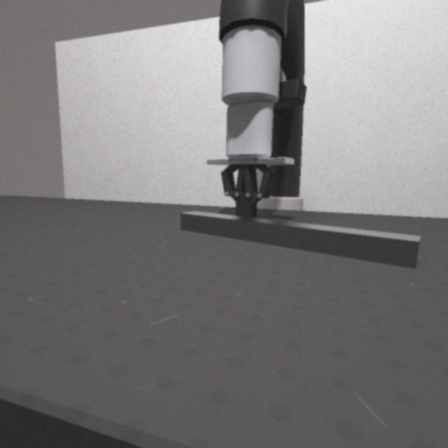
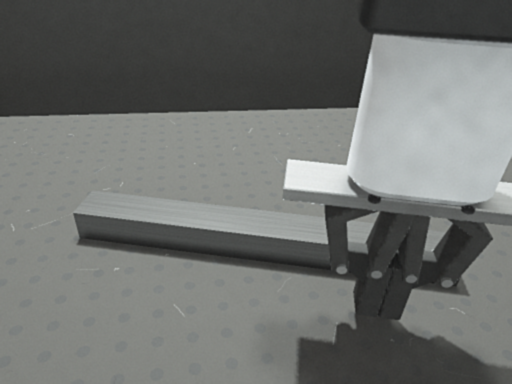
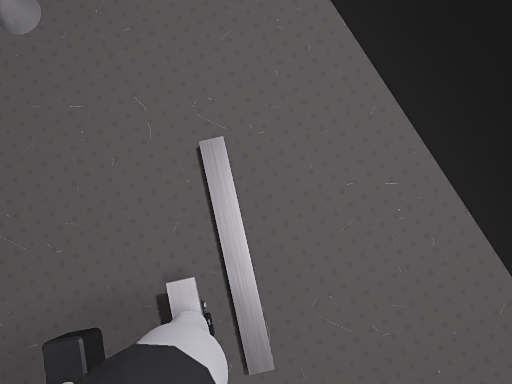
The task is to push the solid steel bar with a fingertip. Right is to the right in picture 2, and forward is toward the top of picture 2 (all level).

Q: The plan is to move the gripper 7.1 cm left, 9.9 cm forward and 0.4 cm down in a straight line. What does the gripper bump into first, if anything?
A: The solid steel bar
